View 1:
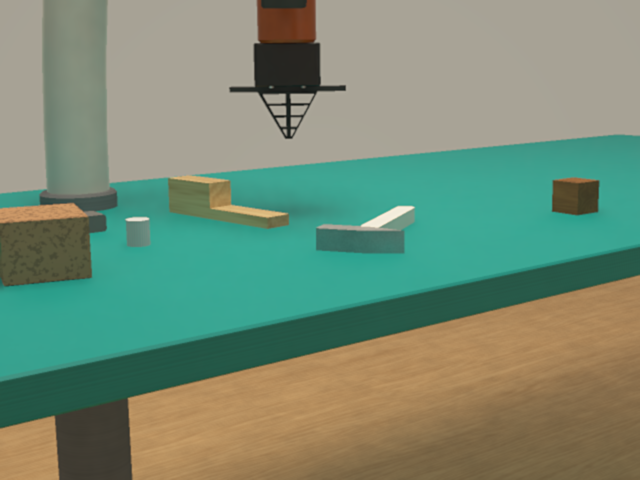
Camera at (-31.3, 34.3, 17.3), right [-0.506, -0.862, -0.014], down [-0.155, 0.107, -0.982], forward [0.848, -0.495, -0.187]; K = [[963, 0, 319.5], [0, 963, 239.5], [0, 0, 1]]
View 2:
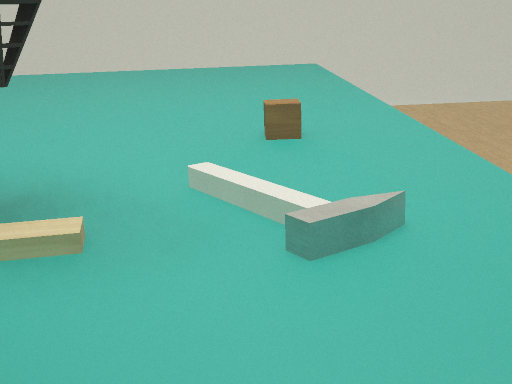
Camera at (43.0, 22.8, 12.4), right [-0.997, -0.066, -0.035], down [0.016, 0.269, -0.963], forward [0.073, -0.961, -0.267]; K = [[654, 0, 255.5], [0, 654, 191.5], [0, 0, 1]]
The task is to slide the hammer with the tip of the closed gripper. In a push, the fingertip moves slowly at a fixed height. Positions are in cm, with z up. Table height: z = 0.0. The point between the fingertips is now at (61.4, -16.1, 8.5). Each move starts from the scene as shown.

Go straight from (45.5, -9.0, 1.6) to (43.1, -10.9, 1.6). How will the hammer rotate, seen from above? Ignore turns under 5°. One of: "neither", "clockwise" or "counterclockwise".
neither

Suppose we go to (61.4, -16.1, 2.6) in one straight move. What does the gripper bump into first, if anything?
Nothing

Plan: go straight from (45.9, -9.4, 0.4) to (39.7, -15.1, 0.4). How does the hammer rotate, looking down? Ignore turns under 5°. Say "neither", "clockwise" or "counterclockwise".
clockwise
